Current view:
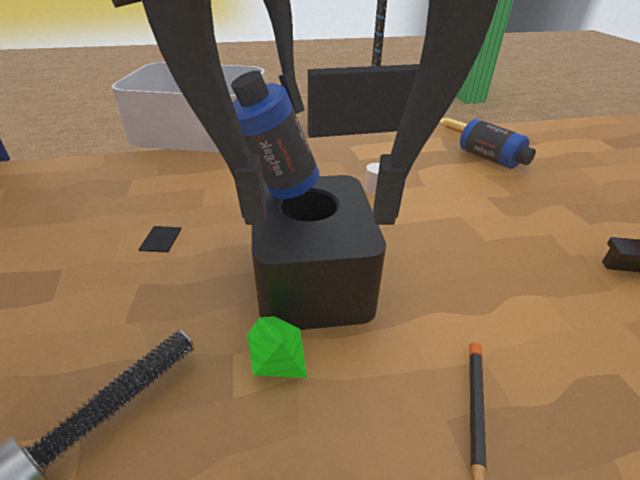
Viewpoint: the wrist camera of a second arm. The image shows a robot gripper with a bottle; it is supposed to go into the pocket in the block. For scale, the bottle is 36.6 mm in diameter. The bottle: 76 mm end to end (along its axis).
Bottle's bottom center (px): [295, 182]
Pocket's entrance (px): [309, 203]
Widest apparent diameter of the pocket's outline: 56 px
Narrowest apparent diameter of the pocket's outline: 31 px
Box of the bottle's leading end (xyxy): [273, 167, 317, 198]
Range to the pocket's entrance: 26.9 cm
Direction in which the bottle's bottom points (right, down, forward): [0.33, 0.66, 0.67]
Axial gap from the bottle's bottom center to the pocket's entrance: 8.4 mm
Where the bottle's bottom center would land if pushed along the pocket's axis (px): [295, 193]
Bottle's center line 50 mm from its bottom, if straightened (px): [293, 110]

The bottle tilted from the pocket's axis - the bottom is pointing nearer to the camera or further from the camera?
Further

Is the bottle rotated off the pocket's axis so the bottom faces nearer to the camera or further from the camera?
Further

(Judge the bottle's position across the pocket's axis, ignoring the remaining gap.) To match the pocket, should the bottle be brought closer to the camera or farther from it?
Closer

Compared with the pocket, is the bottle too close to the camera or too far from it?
Too far

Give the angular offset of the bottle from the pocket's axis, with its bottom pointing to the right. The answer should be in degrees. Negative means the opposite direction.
20
